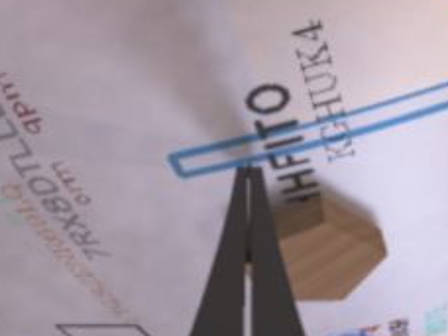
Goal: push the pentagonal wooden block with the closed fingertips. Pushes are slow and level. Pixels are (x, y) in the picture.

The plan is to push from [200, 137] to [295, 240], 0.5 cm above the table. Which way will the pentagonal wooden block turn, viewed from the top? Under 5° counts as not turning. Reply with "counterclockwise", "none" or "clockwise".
none
